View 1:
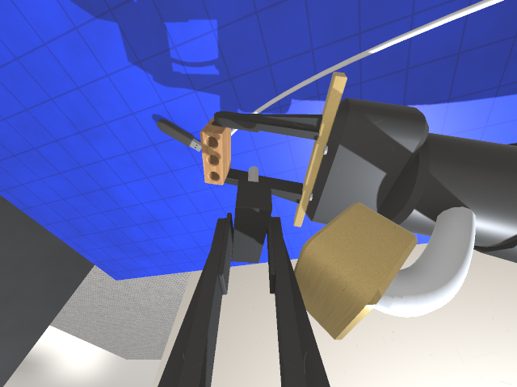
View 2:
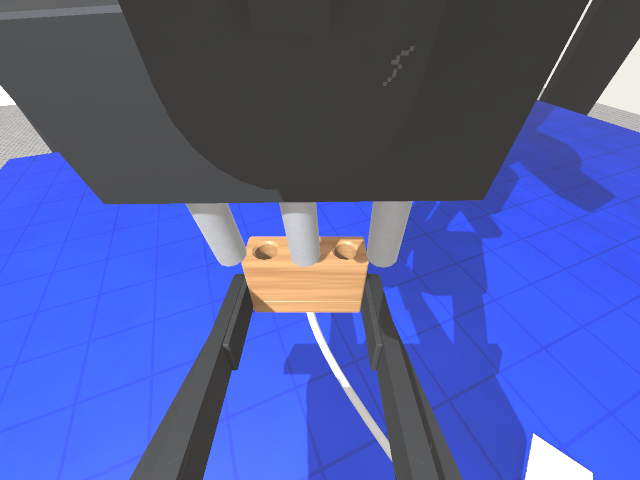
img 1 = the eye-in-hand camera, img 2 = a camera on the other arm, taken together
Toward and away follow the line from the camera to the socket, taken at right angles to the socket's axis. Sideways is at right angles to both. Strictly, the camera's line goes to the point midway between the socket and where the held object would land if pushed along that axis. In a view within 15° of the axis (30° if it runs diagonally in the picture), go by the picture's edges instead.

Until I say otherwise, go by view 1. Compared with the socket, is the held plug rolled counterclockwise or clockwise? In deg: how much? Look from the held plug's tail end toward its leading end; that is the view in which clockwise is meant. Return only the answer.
clockwise, 3 deg

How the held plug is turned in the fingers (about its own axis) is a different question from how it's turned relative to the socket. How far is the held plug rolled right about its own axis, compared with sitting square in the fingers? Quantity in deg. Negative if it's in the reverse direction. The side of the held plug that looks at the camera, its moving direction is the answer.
8

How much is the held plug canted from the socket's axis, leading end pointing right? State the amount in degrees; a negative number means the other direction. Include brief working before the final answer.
Leading end at (251, 189)
30 mm back along its center line: (249, 237)
If it were straight, that would be at (239, 233)
The difference has a component of 9.9 px right
At about 2.42 px/mm, that's 9.9 / 2.42 = 4.1 mm
Its tail end leans asin(4.1 / 30) = 8° that way, so its leading end points left
Final answer: -8
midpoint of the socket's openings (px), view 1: (212, 160)
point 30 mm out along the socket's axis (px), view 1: (195, 190)
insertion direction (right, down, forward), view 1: [0.12, -0.62, 0.77]
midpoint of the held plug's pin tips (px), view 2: (305, 254)
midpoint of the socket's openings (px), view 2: (305, 249)
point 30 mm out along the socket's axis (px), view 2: (301, 153)
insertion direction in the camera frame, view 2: [0.00, 0.75, 0.66]
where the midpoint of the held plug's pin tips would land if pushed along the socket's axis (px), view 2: (309, 335)
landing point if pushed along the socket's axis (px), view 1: (257, 163)

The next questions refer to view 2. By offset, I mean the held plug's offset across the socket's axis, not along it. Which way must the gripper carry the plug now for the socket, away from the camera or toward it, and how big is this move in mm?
Away from the camera, 27.9 mm.

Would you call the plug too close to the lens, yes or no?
Yes

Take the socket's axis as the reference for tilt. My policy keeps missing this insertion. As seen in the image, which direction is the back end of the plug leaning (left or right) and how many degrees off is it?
Left, 4 degrees
